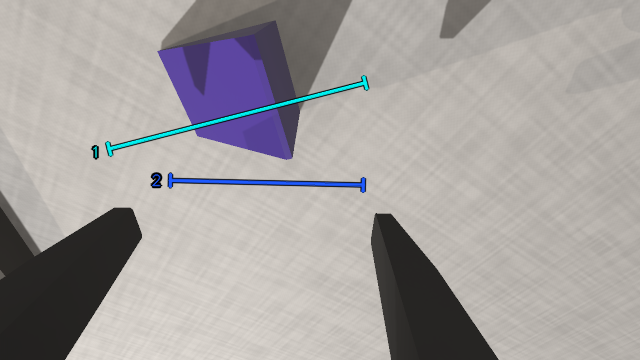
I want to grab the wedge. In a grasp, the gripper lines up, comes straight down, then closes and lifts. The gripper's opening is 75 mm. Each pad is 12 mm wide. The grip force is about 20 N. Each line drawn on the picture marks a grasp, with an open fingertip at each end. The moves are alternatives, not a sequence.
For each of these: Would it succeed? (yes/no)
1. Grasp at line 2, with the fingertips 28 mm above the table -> no
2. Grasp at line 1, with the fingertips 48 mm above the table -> no
